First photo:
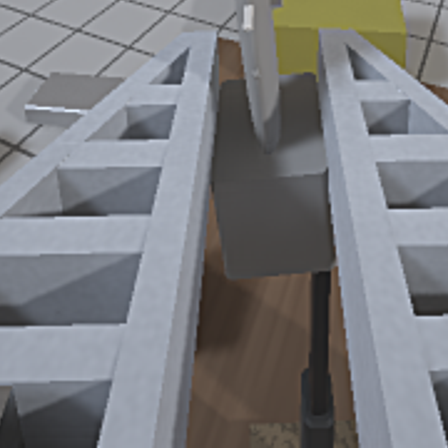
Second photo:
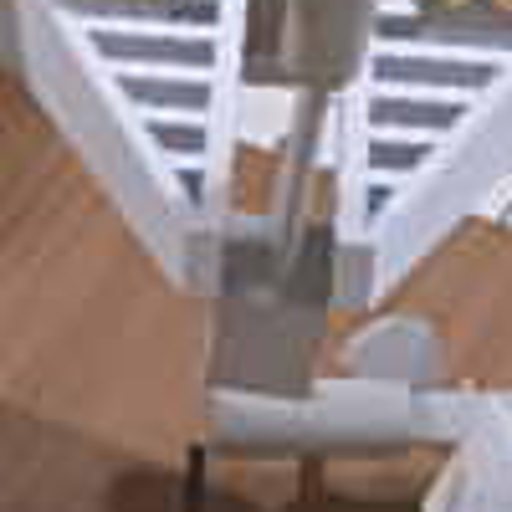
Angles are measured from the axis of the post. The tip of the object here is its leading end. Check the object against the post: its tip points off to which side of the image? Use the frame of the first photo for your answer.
Right
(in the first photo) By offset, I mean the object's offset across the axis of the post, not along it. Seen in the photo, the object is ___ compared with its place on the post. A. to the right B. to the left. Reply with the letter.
B
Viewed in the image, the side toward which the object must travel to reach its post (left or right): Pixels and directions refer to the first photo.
Right
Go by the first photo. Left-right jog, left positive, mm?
-6.4 mm
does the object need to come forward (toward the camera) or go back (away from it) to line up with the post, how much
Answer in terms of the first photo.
back, 7.8 mm
